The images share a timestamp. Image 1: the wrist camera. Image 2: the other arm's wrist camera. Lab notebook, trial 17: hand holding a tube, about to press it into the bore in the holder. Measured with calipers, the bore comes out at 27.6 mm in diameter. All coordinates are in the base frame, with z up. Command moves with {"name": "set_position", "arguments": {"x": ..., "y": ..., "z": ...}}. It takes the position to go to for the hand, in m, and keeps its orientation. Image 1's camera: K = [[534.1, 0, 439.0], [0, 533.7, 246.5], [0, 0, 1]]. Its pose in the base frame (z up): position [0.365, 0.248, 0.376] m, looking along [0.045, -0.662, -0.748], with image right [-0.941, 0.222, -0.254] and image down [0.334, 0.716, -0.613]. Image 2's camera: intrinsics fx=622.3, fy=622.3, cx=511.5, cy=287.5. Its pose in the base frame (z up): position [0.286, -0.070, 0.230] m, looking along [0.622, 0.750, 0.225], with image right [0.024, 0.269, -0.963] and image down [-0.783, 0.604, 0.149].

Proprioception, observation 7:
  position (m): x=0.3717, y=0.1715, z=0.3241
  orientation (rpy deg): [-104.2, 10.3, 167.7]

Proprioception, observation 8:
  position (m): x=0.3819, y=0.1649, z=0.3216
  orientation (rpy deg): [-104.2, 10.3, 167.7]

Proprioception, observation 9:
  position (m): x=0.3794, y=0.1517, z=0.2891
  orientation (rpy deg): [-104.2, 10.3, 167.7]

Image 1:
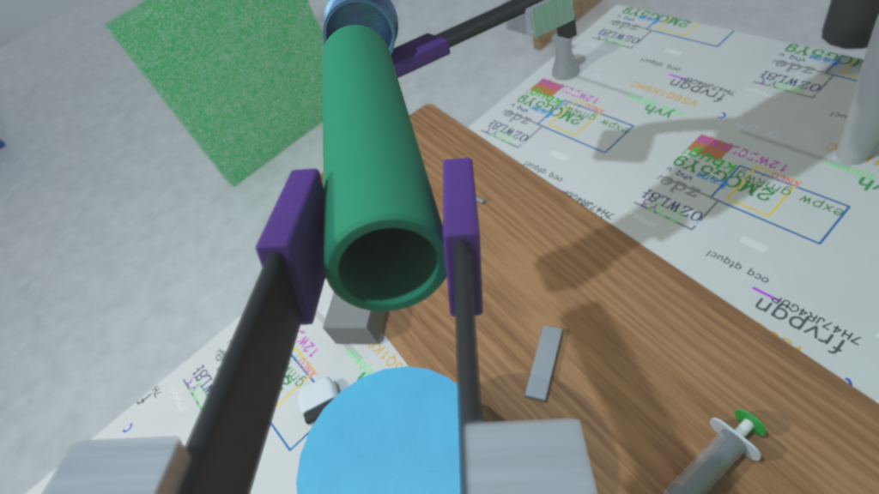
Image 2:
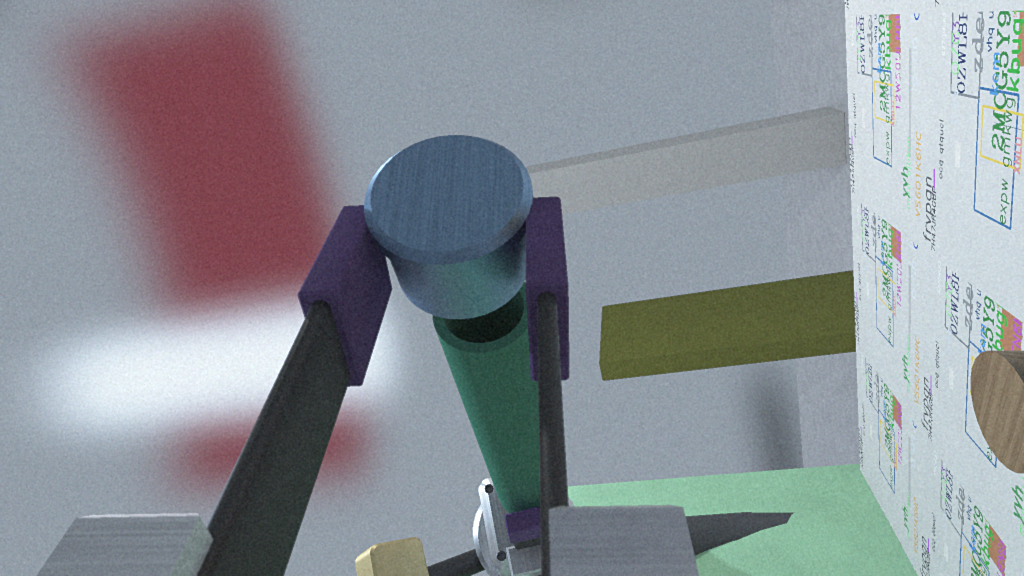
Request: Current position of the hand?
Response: x=0.3794, y=0.1517, z=0.2891

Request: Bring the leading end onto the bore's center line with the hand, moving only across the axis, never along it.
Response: {"name": "set_position", "arguments": {"x": 0.3786, "y": 0.1513, "z": 0.2913}}

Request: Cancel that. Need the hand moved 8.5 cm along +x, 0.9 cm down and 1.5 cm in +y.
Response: {"name": "set_position", "arguments": {"x": 0.4644, "y": 0.1667, "z": 0.2801}}
